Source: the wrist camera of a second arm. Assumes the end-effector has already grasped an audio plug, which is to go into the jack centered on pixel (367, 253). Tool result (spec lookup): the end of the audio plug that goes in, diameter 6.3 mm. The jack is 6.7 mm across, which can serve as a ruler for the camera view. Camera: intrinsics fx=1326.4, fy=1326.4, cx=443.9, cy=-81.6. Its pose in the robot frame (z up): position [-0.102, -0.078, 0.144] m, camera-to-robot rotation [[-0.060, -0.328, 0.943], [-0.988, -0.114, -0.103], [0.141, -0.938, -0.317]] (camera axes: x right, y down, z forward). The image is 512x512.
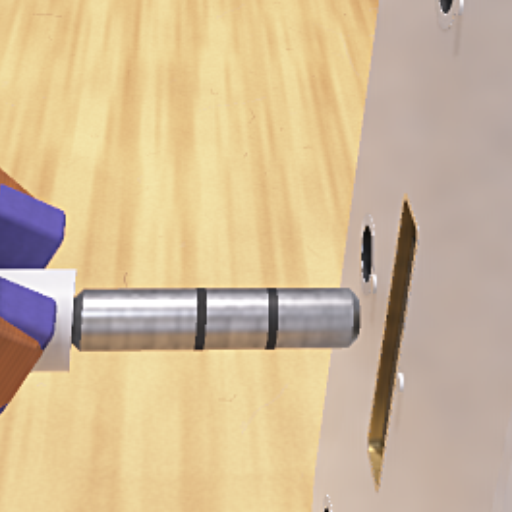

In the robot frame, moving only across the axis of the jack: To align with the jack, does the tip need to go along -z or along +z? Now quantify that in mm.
0 mm
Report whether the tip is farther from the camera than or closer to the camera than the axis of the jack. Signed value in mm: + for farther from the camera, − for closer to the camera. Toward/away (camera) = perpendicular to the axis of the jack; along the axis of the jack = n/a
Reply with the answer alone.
-11
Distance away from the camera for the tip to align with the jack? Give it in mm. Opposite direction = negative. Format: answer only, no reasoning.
11
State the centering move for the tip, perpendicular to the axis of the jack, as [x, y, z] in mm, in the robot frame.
[12.6, 1.9, -0.4]
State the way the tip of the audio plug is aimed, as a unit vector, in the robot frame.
[0.15, -0.99, 0.00]
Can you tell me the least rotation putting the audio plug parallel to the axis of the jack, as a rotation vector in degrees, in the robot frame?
[0, 0, 0]
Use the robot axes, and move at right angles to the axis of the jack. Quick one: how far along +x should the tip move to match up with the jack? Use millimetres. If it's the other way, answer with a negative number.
13
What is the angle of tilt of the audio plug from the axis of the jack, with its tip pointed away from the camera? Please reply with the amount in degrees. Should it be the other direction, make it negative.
0
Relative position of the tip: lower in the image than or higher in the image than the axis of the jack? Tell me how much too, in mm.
lower, 7 mm
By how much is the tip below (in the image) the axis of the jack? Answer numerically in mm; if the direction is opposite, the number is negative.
7
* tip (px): [356, 317]
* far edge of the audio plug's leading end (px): [352, 317]
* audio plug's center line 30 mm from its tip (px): [72, 320]
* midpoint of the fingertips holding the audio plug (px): [34, 309]
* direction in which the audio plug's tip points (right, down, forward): [0.97, 0.06, 0.24]
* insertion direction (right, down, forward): [0.97, 0.06, 0.24]
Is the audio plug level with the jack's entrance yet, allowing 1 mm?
no
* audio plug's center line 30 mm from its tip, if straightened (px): [72, 320]
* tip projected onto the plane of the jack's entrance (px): [385, 317]
